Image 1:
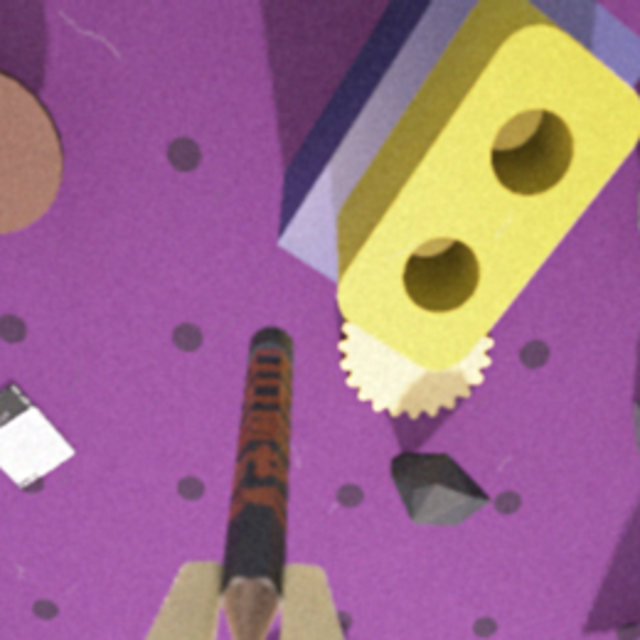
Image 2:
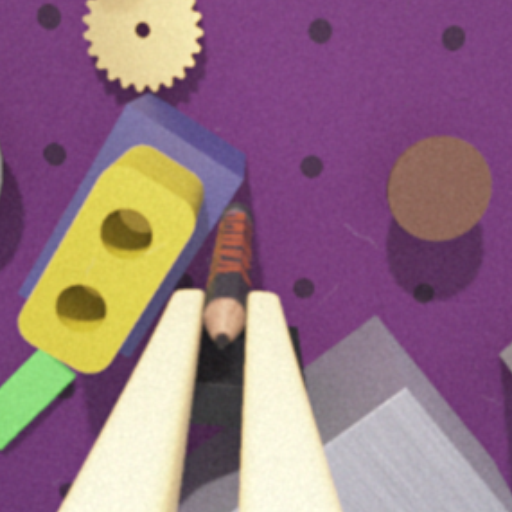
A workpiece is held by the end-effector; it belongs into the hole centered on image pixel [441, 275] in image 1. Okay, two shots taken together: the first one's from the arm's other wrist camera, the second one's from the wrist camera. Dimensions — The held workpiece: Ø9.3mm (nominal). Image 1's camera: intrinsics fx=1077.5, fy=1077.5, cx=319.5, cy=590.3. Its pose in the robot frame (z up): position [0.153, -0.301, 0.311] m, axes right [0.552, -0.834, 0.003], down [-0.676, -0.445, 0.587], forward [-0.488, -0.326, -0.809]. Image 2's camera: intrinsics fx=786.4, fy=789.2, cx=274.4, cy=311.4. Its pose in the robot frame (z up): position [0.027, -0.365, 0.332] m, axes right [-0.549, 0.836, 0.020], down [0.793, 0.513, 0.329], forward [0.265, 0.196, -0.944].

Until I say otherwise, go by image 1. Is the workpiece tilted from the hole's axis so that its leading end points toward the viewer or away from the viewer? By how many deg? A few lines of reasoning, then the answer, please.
Leading end at (272, 345)
50 mm back along its center line: (262, 465)
If it were straight, that would be at (262, 465)
The difference has a component of 0.0 px toward the viewer
At about 5.25 px/mm, that's 0.0 / 5.25 = 0.0 mm
Its back end leans asin(0.0 / 50) = 0° that way
=> 0 degrees
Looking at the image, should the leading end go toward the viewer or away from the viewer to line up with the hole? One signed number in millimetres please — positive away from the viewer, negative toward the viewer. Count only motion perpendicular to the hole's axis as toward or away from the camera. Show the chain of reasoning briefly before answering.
Image 1: leading end at (272, 345), hole at (441, 275)
Image 2: leading end at (236, 217), hole at (126, 234)
Let g be the gap along the axis, d the offset away from image 1's camera, and s the offset to the right in image 1
s ≈ -36.5 mm
In image 1 it looks 3.0 mm out along the axis: 0.35 g + 0.91 d + 0.2 s = 3.0
In image 2 it looks -22.2 mm out along the axis: 0.28 g - 0.72 d + 0.64 s = -22.2
Solving: g = 16.7 mm, d = 4.9 mm
=> -4.9
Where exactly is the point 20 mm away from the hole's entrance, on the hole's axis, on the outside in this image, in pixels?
(450, 311)
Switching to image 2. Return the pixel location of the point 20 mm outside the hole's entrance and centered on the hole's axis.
(115, 250)
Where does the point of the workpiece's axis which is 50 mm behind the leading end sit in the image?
(231, 263)
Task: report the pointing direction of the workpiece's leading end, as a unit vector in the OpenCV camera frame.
[-0.02, -0.33, 0.94]
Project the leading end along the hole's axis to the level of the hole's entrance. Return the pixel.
(238, 206)
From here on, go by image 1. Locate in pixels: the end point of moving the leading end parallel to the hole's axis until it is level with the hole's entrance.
(274, 315)
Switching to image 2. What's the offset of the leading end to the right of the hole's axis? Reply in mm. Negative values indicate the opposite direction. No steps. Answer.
35.8
